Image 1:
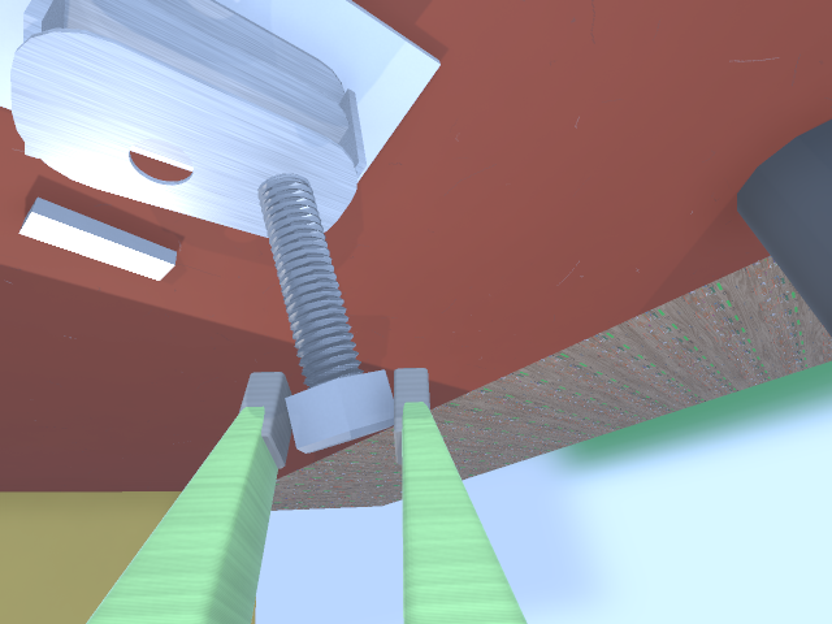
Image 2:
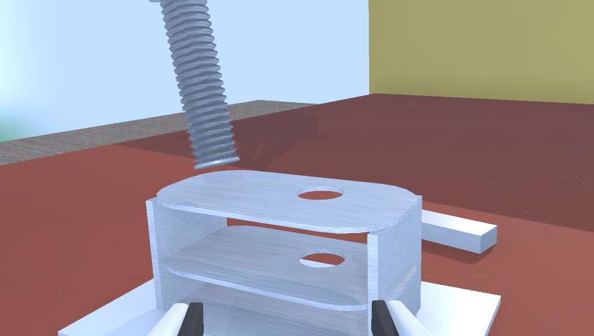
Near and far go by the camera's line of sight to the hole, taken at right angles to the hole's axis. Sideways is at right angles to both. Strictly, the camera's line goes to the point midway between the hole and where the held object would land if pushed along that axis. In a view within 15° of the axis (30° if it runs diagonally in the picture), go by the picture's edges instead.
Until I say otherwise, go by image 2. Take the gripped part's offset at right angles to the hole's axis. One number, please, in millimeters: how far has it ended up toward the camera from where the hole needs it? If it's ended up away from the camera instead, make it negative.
-3 mm
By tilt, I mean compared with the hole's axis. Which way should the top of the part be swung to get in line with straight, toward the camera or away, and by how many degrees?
Toward the camera, 15°
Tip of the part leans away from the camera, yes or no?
No
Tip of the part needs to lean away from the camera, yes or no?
Yes
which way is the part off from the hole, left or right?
left
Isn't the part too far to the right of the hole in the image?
No
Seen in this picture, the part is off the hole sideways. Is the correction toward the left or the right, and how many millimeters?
Toward the right, 34 mm
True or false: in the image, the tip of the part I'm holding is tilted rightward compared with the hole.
True
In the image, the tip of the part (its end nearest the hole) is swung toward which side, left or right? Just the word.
right
